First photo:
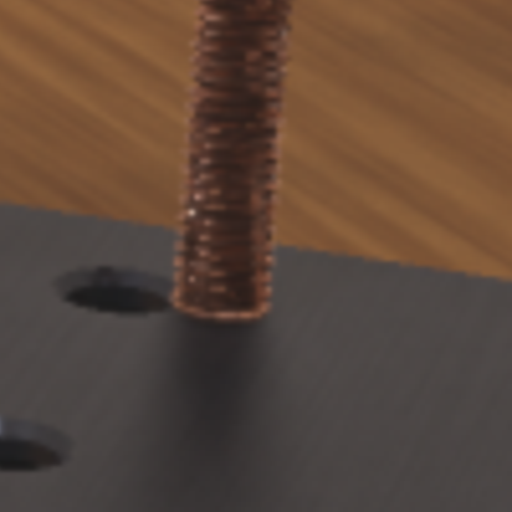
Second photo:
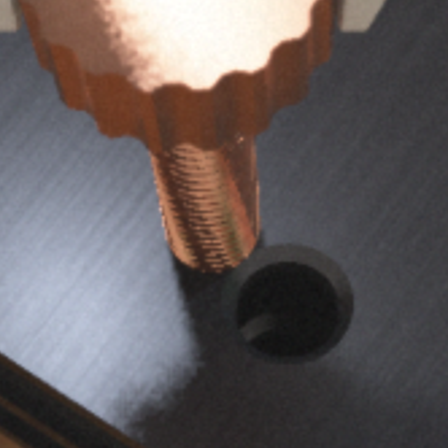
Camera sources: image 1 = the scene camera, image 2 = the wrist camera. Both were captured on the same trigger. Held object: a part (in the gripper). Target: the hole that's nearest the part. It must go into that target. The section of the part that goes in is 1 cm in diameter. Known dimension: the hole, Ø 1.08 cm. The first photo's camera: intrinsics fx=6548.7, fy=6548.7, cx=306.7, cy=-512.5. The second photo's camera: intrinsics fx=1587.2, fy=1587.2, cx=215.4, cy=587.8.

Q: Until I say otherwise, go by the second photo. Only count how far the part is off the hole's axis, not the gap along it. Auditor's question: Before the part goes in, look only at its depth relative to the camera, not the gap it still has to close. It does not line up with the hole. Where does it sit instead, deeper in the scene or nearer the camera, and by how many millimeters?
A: Deeper in the scene, 8.2 mm
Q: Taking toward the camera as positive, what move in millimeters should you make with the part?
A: 8.2 mm
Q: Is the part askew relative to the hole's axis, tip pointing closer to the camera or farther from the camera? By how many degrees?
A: 5° farther
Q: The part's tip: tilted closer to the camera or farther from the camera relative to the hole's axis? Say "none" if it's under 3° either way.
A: farther
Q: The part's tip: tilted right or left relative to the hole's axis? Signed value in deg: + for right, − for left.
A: +2
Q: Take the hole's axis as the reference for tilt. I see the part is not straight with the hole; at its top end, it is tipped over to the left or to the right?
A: It is tipped to the left.
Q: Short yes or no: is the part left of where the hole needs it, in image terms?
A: Yes
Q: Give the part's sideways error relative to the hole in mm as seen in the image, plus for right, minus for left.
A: -7.6 mm
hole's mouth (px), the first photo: [118, 290]
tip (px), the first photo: [220, 309]
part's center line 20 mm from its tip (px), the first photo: [235, 114]
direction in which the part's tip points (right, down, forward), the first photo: [-0.08, 0.99, 0.13]
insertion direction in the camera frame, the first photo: [-0.09, 0.97, 0.22]
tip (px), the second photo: [213, 229]
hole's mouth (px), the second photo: [287, 303]
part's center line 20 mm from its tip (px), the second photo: [201, 142]
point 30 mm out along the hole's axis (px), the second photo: [294, 150]
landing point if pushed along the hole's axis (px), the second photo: [213, 231]
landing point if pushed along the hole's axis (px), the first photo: [219, 314]
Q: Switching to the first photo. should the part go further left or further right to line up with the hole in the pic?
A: further left
